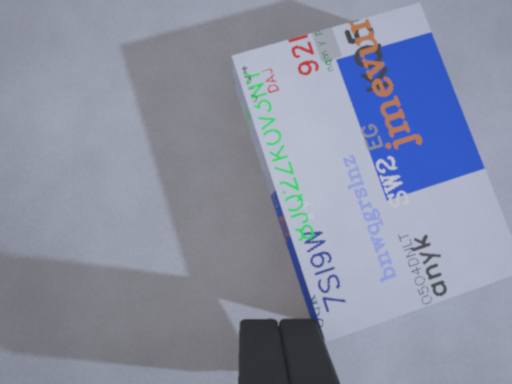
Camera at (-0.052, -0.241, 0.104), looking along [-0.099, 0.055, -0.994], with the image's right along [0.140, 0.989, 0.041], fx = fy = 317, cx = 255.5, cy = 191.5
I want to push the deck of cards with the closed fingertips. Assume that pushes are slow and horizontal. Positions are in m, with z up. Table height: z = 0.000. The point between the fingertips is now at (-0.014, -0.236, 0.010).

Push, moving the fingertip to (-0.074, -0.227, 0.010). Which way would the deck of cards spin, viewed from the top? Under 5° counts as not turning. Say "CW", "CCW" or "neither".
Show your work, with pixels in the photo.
The push goes from (277, 357) to (277, 146).
In the photo, it goes mostly up.
The center of mass is at (364, 166).
The push's line passes left of the center of mass.
Pushing up, left of the center of mass, turns it clockwise.
Answer: CW

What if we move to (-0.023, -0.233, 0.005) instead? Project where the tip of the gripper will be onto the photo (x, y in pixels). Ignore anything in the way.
(280, 317)
